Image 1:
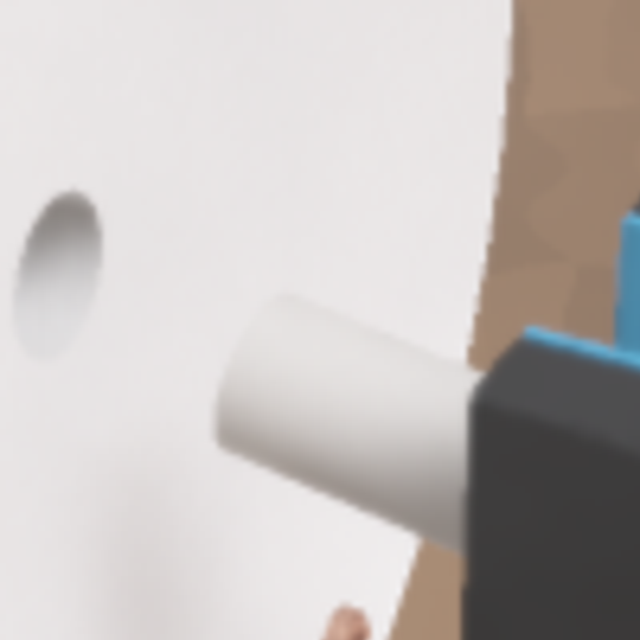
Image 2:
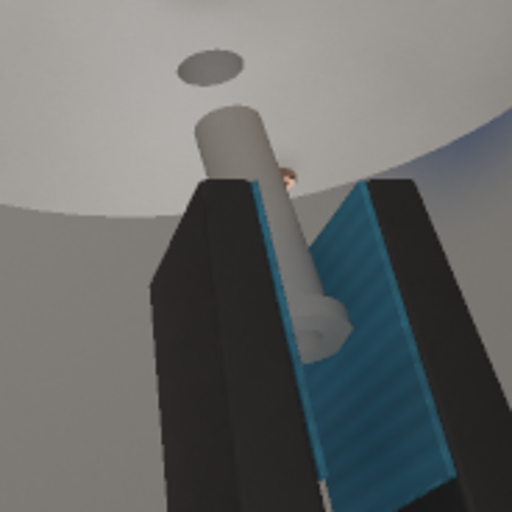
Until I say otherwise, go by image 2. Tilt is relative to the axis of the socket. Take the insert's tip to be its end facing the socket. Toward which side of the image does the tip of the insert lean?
Left

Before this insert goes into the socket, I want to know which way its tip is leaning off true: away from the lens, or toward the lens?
Away from the lens

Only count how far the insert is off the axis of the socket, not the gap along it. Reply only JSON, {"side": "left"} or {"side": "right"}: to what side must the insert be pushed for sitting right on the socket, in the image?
{"side": "left"}

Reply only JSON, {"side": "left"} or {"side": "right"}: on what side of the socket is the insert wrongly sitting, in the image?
{"side": "right"}

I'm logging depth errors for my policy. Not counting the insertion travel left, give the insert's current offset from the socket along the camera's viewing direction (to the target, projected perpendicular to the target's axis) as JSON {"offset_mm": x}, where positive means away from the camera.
{"offset_mm": -2}
